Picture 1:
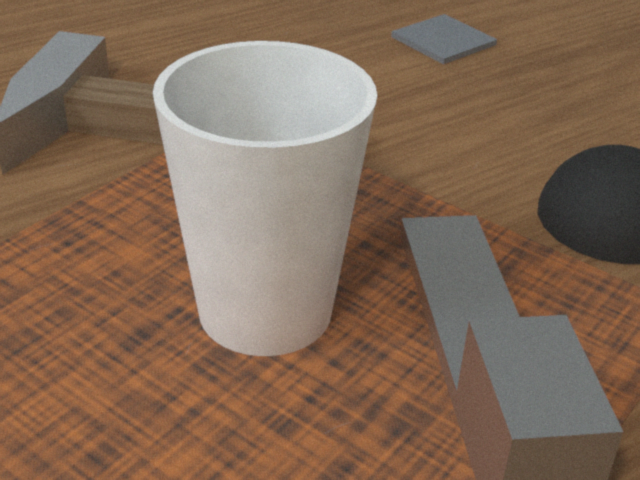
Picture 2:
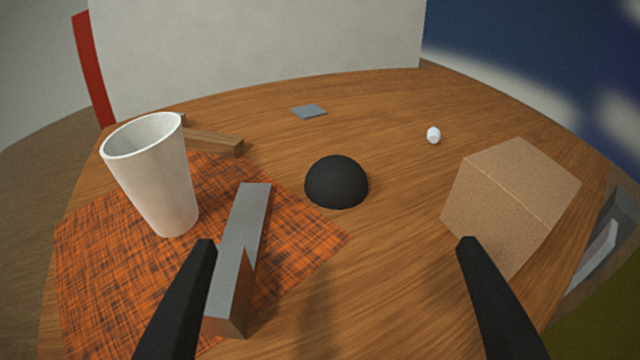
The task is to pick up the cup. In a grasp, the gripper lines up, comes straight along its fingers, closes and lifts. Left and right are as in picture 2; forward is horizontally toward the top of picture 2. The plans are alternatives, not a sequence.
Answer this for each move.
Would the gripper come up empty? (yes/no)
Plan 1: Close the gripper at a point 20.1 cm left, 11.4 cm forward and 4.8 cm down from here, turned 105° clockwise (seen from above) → yes
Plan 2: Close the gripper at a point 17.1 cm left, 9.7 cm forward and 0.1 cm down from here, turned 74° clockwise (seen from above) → no
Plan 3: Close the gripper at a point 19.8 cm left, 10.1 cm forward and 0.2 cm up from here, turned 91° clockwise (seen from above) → yes
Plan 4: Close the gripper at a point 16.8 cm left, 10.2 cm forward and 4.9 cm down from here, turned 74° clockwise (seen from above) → no
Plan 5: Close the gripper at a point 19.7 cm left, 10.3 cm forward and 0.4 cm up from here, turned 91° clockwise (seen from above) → yes
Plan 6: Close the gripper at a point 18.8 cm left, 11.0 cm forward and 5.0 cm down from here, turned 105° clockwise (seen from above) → yes
